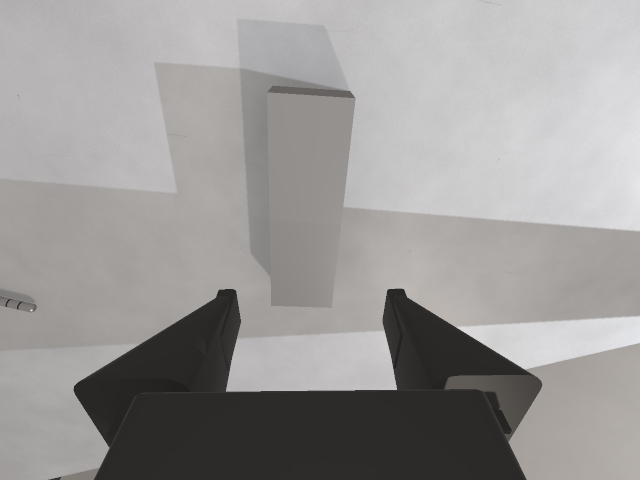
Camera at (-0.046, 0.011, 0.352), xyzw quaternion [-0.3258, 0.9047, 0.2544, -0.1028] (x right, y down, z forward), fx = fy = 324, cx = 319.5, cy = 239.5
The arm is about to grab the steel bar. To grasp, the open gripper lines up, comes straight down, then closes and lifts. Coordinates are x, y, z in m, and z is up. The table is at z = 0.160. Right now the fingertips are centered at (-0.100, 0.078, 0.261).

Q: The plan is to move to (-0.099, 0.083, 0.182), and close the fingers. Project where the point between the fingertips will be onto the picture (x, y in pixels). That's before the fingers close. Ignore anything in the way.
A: (304, 217)

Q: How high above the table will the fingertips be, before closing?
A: 0.022 m

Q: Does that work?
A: Yes.
